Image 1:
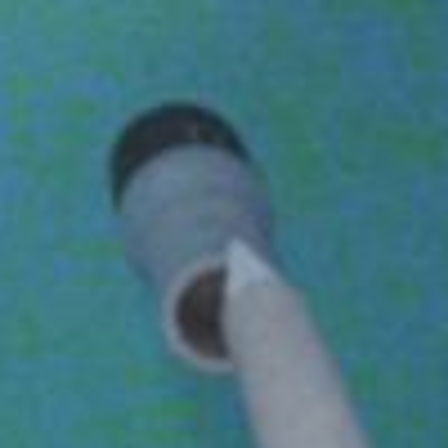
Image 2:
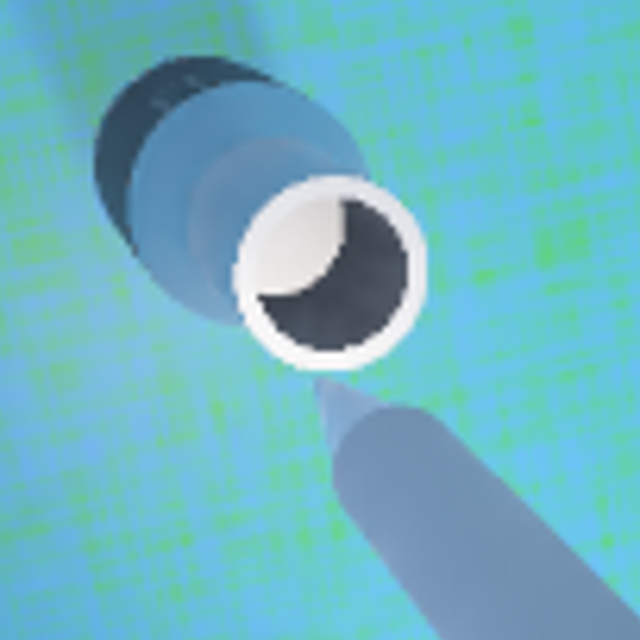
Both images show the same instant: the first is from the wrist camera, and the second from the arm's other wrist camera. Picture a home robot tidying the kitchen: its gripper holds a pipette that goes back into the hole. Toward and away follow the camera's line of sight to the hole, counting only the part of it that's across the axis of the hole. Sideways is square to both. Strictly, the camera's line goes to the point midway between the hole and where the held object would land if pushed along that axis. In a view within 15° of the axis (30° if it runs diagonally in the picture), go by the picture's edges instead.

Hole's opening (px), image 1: (225, 314)
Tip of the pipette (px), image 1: (235, 244)
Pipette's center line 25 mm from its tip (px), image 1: (257, 301)
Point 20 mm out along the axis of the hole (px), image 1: (240, 363)
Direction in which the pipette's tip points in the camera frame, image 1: [0.10, -0.41, 0.91]
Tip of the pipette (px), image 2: (322, 386)
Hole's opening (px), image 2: (332, 274)
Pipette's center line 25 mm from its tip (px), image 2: (378, 449)
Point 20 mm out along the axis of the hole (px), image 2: (378, 313)
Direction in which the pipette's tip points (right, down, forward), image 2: [-0.05, -0.25, 0.97]
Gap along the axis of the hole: 0 mm
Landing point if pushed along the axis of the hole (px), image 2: (321, 386)
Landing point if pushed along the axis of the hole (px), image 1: (235, 244)
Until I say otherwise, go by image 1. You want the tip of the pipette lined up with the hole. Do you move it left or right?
Left
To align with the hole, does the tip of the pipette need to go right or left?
Left
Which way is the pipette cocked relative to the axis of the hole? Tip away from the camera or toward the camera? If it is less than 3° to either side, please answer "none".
none
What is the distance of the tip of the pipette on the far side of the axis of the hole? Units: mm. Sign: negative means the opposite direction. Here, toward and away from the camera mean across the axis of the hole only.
-11
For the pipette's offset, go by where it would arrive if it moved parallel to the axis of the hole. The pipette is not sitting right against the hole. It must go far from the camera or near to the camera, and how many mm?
Far from the camera, by 11 mm.
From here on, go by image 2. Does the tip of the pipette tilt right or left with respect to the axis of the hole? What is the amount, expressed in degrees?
0°
